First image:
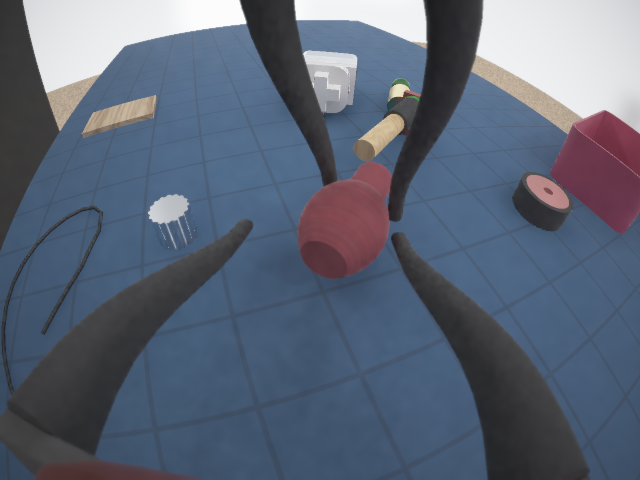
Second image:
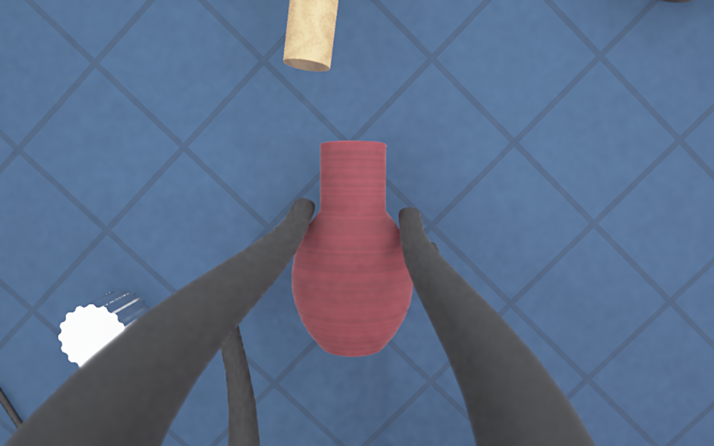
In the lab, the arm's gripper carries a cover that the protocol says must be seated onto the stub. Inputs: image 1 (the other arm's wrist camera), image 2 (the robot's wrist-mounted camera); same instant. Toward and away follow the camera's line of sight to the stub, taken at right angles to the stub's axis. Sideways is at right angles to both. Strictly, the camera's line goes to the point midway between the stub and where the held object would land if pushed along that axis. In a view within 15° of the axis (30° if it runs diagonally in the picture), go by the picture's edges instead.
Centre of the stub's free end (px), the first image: [364, 150]
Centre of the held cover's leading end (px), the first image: [374, 178]
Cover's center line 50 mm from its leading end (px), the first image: [337, 237]
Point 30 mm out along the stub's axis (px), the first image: [339, 173]
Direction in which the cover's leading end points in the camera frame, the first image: [0.43, -0.63, 0.64]
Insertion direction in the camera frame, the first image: [0.54, -0.60, 0.59]
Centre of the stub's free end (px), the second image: [306, 65]
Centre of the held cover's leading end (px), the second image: [353, 143]
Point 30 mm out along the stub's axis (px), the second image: [295, 163]
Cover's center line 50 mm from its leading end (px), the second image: [352, 301]
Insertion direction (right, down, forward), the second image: [0.13, -0.99, -0.10]
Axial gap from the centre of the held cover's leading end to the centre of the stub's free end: 22 mm
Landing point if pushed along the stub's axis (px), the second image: [362, 73]
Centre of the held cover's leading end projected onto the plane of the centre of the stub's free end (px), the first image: [389, 161]
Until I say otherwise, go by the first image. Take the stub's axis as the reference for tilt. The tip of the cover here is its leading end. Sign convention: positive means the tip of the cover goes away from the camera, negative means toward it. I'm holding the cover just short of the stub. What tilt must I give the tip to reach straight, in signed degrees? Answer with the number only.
-4
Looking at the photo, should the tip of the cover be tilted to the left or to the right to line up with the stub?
To the right.
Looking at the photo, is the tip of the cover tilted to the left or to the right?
To the left.
